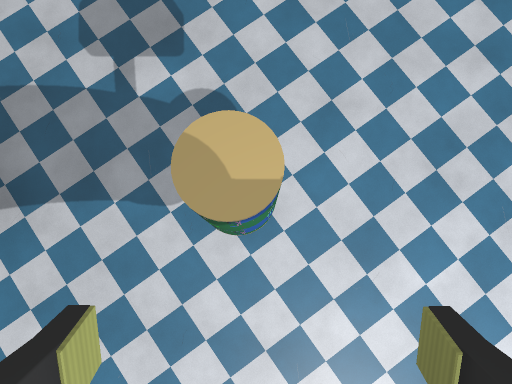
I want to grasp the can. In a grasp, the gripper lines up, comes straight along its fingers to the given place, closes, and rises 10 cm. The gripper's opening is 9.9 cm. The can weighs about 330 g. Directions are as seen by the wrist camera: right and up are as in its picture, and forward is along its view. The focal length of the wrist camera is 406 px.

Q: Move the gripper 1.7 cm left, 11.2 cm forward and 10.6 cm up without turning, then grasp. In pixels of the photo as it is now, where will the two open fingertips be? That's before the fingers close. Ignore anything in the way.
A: [144, 86] and [313, 86]

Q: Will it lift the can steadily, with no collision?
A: No.

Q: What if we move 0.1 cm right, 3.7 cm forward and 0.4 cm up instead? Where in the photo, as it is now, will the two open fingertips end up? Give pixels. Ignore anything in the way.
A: [137, 292] and [384, 293]
